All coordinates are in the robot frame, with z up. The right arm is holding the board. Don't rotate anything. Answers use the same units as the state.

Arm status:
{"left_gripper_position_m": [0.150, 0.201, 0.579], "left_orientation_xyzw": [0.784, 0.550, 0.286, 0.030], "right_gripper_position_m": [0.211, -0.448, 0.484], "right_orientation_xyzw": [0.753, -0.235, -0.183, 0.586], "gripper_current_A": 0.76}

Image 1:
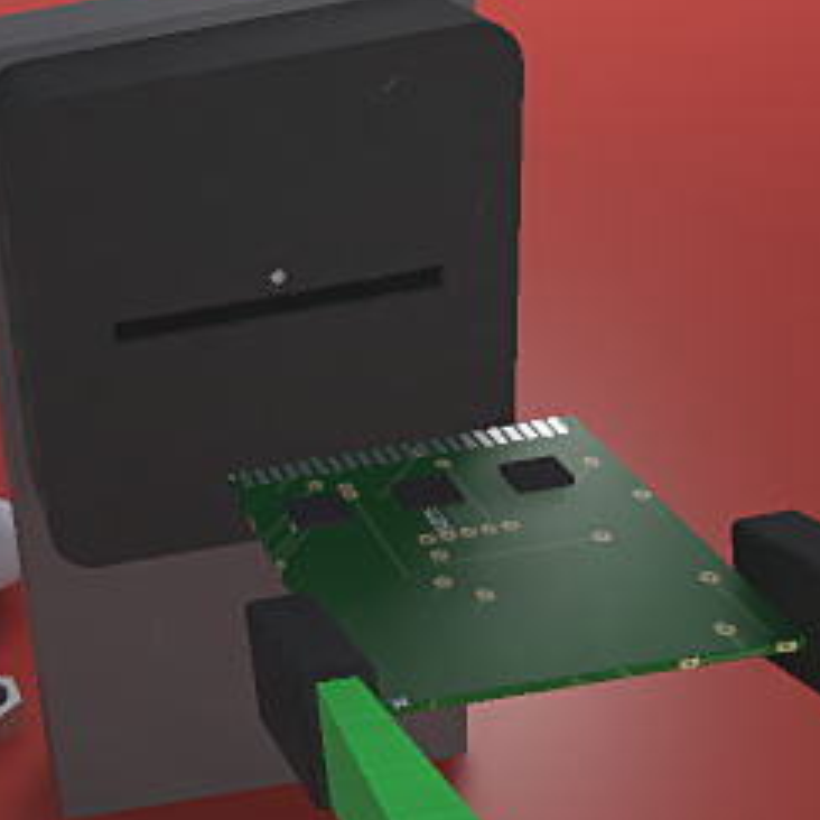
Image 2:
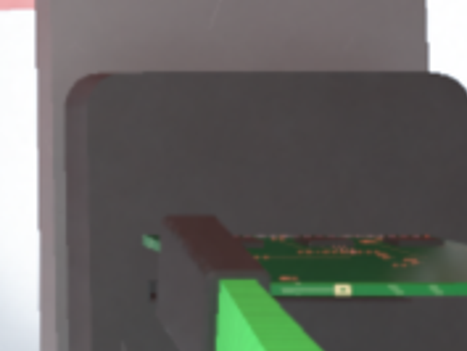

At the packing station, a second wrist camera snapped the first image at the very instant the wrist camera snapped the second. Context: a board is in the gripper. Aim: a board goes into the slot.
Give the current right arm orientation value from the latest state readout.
[0.753, -0.235, -0.183, 0.586]
